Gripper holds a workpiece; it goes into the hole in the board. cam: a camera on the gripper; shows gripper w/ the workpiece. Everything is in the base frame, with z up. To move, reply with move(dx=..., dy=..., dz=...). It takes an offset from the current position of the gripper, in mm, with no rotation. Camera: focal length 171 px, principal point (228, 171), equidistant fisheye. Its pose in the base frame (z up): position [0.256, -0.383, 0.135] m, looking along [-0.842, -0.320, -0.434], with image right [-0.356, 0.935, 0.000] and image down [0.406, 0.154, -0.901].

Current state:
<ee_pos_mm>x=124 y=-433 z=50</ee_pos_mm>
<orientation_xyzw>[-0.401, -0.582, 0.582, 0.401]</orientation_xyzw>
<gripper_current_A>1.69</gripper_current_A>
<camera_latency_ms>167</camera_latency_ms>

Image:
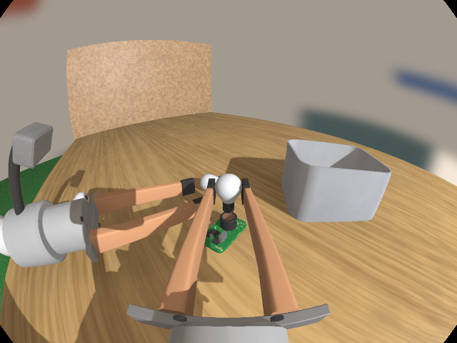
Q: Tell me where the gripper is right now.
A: x=124 y=-433 z=50
